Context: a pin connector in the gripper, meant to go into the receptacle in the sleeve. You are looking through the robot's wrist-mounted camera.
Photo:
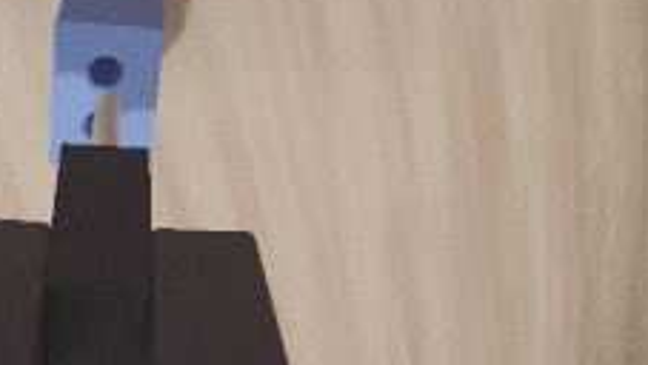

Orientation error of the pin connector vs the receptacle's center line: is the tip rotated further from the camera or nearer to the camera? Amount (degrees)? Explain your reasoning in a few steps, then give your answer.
Tip at (106, 133)
30 mm back along its center line: (96, 314)
If it were straight, that would be at (89, 304)
The difference has a component of 9.4 px further from the camera
At about 7.75 px/mm, that's 9.4 / 7.75 = 1.2 mm
Its back end leans asin(1.2 / 30) = 2° that way, so its tip points nearer to the camera
Answer: 2° nearer
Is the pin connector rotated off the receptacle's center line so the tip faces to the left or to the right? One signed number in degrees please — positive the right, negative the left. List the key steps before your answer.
Tip at (106, 133)
30 mm back along its center line: (96, 314)
If it were straight, that would be at (89, 304)
The difference has a component of 8.5 px to the right
At about 10.79 px/mm, that's 8.5 / 10.79 = 0.8 mm
Its back end leans asin(0.8 / 30) = 2° that way, so its tip points to the left
Answer: -2
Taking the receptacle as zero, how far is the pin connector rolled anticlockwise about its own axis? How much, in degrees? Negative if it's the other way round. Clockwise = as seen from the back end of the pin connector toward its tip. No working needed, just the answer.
1
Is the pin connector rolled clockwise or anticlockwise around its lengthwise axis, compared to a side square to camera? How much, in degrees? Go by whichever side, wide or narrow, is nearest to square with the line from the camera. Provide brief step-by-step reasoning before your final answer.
Across its tip, its midline runs from (94, 132) to (119, 133)
Square to the camera, that would run from (94, 132) to (119, 133)
So it's rolled about 0°
Answer: 0°
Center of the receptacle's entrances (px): (104, 100)
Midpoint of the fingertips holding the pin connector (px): (98, 291)
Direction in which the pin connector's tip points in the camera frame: [-0.01, -0.50, 0.87]
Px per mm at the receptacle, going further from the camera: 6.7
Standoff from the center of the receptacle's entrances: 9.1 mm
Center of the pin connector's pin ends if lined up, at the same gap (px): (99, 139)
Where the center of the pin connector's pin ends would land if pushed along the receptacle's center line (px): (110, 94)
